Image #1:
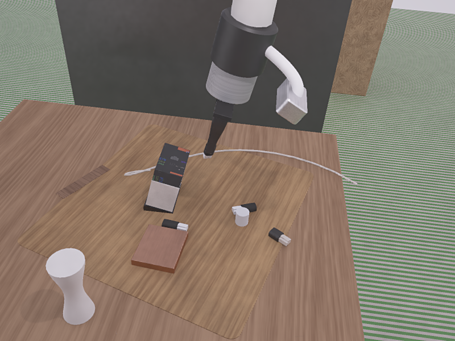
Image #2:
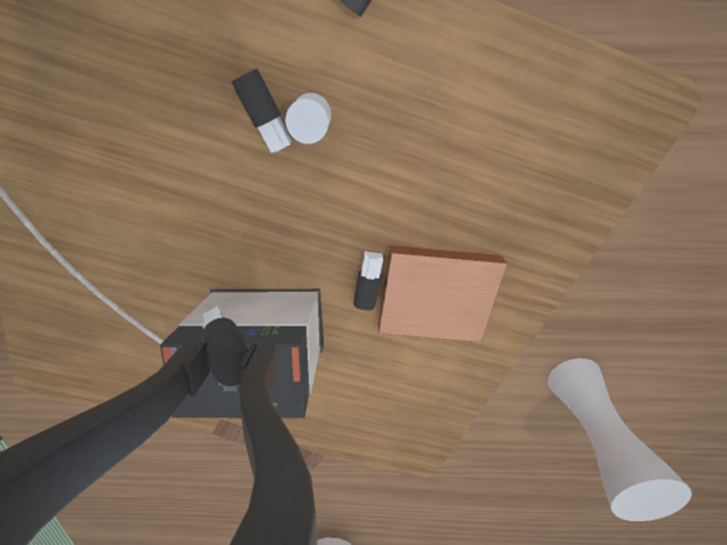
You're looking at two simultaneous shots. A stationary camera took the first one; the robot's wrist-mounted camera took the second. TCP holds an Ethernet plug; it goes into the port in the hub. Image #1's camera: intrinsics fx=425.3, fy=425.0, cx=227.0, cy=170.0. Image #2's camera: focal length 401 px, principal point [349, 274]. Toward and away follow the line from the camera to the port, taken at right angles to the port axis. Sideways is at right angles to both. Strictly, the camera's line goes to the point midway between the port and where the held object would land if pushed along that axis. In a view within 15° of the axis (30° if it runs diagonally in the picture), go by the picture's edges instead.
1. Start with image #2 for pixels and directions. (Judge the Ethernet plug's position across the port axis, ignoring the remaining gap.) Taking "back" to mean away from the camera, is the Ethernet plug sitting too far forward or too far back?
too far forward
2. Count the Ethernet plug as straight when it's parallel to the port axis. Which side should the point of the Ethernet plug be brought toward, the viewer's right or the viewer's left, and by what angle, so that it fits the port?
The viewer's right, 21.2°
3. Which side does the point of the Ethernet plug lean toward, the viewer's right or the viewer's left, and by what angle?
The viewer's left, 21.2°
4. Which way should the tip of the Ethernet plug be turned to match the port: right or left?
Right
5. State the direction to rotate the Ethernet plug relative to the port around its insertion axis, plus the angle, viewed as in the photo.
clockwise, 22.9°
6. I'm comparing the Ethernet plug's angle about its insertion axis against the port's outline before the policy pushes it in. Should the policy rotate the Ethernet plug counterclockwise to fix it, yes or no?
No.
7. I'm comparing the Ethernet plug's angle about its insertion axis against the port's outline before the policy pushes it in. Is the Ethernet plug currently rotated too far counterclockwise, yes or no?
Yes.
